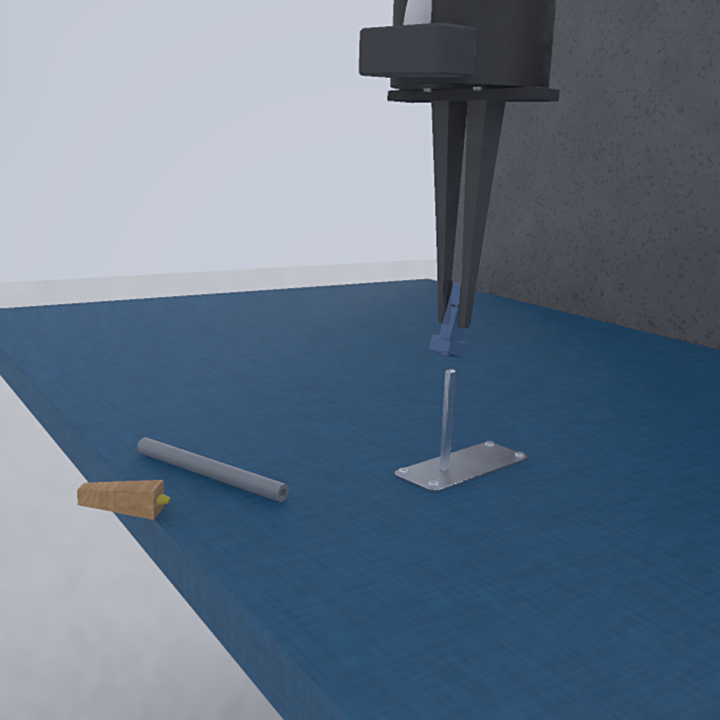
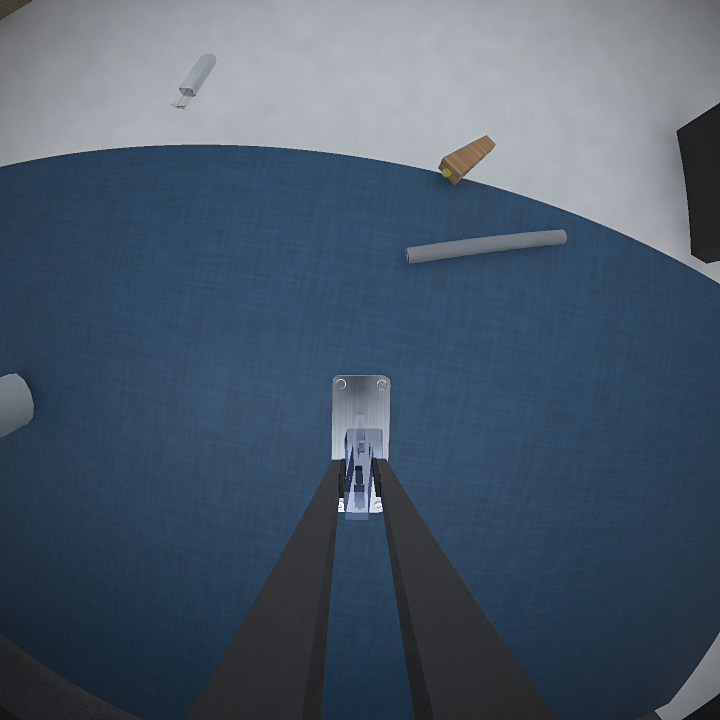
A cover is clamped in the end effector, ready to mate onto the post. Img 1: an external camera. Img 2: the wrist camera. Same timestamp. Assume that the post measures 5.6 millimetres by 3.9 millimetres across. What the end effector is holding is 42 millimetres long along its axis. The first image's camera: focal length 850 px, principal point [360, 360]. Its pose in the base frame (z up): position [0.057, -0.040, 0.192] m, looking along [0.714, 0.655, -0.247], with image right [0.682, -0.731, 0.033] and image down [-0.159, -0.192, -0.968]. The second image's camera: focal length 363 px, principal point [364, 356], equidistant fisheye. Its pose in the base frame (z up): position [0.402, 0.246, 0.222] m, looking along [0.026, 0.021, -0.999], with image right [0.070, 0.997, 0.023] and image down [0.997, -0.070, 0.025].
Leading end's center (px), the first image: [445, 353]
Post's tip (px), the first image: [450, 370]
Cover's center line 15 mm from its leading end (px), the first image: [452, 328]
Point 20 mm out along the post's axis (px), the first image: [452, 336]
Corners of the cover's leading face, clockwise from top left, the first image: [427, 349], [445, 351], [463, 358], [446, 356]
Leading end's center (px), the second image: [364, 445]
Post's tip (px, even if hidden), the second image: [361, 447]
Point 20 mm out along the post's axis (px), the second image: [361, 460]
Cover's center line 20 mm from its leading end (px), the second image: [361, 470]
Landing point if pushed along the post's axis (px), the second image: [364, 439]
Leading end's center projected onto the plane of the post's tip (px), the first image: [444, 370]
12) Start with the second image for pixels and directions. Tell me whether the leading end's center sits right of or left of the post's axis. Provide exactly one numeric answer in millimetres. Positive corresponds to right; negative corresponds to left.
1.7
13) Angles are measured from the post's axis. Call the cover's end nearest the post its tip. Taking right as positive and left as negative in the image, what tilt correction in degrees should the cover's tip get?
-6.0°
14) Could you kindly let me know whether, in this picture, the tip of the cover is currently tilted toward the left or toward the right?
The tip is tilted toward the right.
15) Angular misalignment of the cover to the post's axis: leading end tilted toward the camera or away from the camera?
Toward
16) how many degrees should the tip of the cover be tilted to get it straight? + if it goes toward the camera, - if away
-12.0°
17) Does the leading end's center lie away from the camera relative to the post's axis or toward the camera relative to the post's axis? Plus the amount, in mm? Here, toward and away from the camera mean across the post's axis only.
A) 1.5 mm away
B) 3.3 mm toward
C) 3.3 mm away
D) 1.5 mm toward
B
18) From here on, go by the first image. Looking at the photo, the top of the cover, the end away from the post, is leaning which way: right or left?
right
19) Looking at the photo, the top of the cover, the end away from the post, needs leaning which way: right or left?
left
